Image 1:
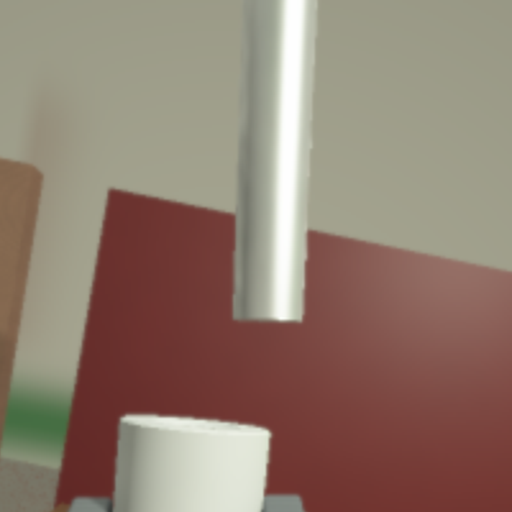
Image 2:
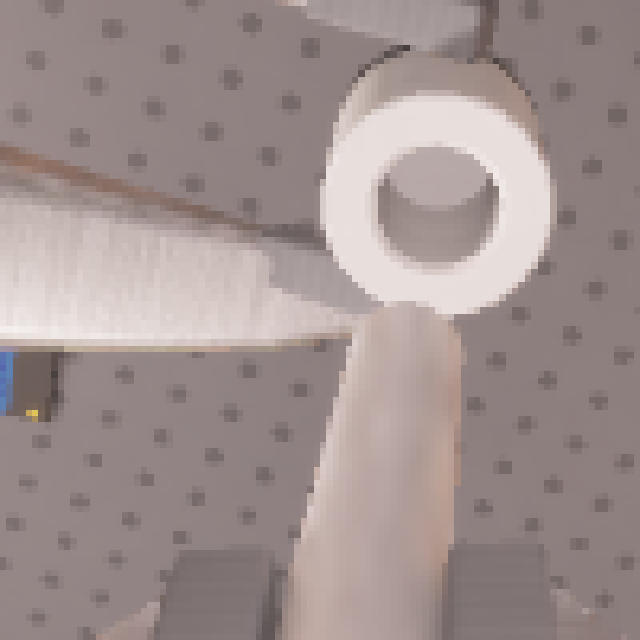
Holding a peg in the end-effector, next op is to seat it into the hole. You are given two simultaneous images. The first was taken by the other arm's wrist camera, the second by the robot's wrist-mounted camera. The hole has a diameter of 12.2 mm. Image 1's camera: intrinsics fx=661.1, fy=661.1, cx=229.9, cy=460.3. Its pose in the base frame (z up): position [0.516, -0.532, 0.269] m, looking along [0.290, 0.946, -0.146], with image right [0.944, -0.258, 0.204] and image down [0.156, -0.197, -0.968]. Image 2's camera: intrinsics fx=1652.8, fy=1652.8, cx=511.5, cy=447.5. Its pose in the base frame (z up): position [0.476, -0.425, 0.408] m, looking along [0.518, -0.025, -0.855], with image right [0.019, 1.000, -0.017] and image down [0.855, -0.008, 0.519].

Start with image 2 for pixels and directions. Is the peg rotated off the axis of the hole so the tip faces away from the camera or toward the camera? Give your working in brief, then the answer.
If it were straight, the peg would be seen about 22° from end-on
It's seen about 18° from end-on
Its rear end leans 22 - 18 = 4° toward the camera, so its tip points away from the camera
Final answer: away
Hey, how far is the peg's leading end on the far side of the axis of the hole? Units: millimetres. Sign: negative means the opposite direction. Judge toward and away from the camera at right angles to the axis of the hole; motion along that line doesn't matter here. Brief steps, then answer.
Image 2: tip at (406, 355), hole at (438, 208)
Image 1: tip at (267, 320), hole at (195, 423)
Let g be the gap along the axis, d the offset away from image 2's camera, and s the offset to the right in image 2
s ≈ -2.7 mm
In image 2 it looks 13.1 mm out along the axis: 0.3 g + 0.95 d + 0.03 s = 13.1
In image 1 it looks 16.0 mm out along the axis: 1.0 g + 0.01 d + 0.06 s = 16.0
Solving: g = 16.1 mm, d = 8.8 mm
Final answer: 8.8
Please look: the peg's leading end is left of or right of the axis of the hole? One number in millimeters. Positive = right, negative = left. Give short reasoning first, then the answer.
Tip at (406, 355), hole at (438, 208)
Gap along the axis ≈ 16.1 mm
Pushed straight in, it lands at (409, 293)
Its miss has a component of 28.0 px left
Scale that way ≈ 10.19 px/mm
Offset = 28.0 / 10.19 = 2.7 mm
Final answer: -2.7
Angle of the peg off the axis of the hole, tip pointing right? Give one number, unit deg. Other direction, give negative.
2
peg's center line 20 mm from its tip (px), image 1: (272, 176)
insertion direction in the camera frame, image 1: [-0.10, 0.99, 0.12]
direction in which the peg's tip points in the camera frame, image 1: [-0.03, 0.99, 0.16]
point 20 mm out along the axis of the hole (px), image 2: (439, 278)
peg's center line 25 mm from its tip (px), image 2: (390, 456)
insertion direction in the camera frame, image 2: [-0.04, -0.43, 0.90]
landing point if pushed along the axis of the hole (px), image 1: (256, 429)
